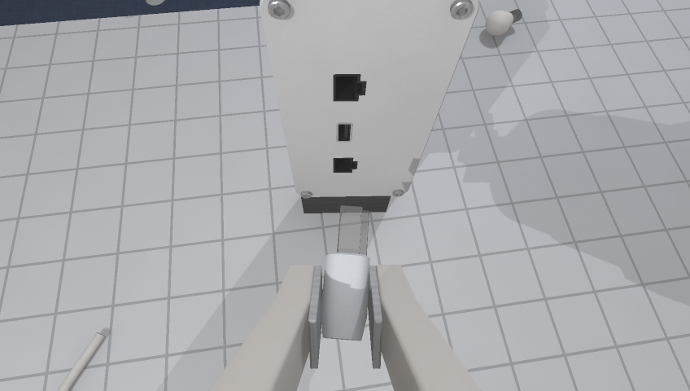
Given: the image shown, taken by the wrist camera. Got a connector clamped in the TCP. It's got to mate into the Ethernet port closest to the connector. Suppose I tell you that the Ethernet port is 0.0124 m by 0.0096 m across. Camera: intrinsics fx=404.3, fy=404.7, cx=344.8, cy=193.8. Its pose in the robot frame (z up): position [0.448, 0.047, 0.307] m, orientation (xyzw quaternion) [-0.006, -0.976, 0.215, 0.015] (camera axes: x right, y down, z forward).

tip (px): (351,211)
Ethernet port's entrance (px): (346,88)
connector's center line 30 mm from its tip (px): (344,310)
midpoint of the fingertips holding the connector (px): (345,286)
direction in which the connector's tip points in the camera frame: [0.07, -0.93, 0.35]
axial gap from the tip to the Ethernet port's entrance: 43.9 mm
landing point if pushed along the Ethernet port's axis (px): (346,98)

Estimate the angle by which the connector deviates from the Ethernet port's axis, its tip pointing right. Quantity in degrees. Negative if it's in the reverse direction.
6

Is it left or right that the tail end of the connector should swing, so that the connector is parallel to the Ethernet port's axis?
right

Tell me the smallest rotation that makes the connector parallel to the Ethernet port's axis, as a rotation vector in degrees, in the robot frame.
[4, 0, 6]

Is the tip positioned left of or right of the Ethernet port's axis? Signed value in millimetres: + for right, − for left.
0.1

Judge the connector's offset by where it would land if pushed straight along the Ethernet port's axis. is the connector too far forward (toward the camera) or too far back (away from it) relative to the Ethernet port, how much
too far back, 5.7 mm

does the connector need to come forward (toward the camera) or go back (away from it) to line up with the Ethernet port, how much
forward, 5.7 mm

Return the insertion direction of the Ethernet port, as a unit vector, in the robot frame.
[0.01, -1.00, 0.00]

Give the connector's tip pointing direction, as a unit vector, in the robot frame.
[-0.09, -0.99, 0.07]

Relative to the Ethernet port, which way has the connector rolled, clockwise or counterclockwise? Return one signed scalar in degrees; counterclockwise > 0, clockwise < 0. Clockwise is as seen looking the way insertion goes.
2

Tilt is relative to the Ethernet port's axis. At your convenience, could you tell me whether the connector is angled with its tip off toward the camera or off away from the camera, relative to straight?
Toward

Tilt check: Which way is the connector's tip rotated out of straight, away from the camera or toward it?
The tip is rotated 4° toward the camera.
